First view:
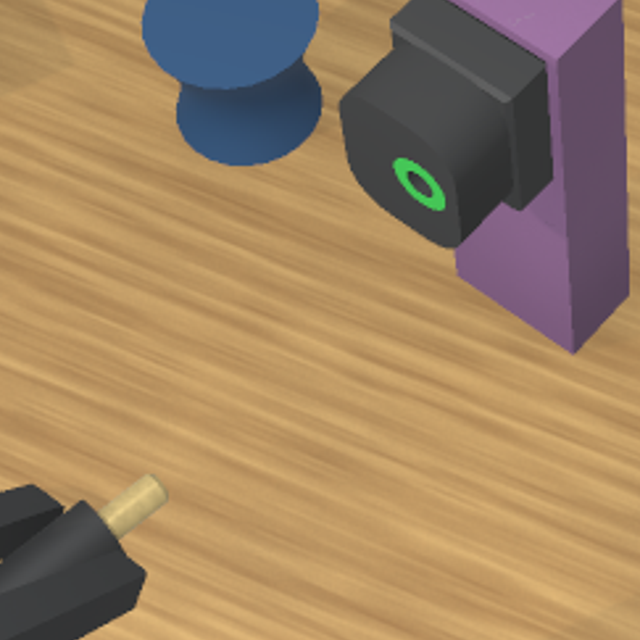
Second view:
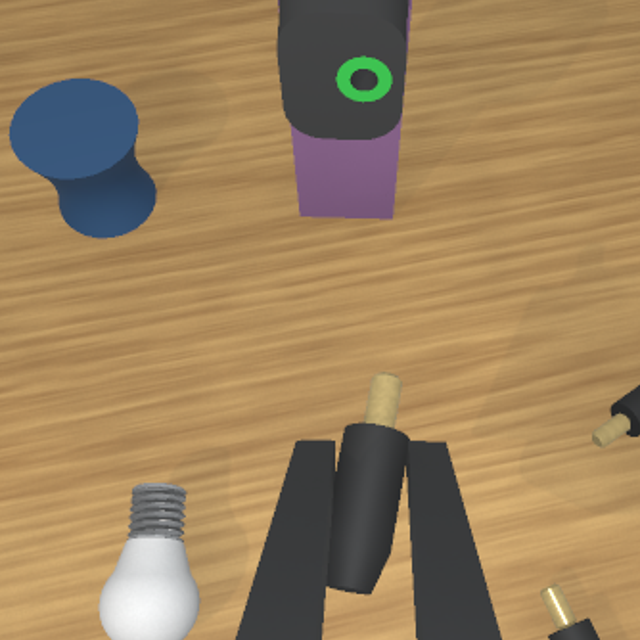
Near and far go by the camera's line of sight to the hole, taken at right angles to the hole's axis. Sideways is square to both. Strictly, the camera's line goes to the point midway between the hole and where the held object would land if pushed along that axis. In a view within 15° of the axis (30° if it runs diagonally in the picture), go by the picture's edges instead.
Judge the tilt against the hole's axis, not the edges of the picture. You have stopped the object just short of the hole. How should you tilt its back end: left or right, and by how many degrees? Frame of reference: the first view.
Right, 7°
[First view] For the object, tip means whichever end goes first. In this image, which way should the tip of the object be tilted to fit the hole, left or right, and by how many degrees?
Left, 7 degrees
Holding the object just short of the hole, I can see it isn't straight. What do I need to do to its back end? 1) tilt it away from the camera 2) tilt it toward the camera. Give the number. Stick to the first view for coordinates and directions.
2
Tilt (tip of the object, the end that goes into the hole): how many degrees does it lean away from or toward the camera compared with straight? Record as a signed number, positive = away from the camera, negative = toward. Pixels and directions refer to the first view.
-7°
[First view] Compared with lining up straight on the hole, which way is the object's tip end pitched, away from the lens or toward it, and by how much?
Toward the lens, 7°
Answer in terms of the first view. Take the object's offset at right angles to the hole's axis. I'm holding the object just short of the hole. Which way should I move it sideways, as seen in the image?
Left.
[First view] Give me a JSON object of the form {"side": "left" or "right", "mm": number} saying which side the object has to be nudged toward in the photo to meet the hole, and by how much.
{"side": "left", "mm": 4.7}
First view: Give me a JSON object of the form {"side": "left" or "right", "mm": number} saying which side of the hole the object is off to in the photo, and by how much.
{"side": "right", "mm": 4.7}
